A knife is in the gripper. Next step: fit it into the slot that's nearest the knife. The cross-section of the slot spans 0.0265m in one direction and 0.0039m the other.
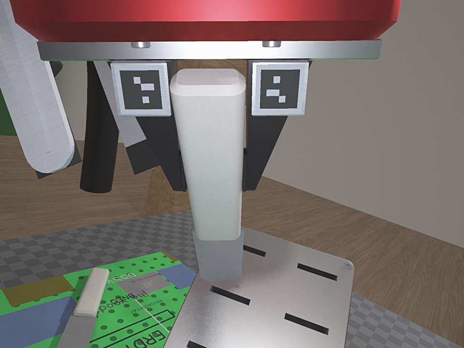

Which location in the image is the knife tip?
[221, 281]
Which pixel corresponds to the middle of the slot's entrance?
[229, 295]
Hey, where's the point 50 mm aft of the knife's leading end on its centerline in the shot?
[219, 243]
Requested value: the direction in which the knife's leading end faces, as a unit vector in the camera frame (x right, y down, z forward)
[0.00, 0.64, 0.77]
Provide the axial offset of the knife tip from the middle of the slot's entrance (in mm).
10 mm
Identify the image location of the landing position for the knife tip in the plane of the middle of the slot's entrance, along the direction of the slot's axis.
[222, 287]
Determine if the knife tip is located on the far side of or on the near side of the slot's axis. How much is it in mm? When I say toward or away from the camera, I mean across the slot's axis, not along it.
far side, 5 mm
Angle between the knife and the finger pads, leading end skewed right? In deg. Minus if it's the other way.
0
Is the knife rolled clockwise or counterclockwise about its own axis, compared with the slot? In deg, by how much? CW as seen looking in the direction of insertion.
counterclockwise, 21 deg
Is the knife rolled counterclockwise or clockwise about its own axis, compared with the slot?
counterclockwise
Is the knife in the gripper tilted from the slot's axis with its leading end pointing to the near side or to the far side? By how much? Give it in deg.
0 deg
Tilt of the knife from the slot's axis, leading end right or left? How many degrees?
0 deg
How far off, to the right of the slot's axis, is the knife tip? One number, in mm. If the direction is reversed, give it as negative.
-5
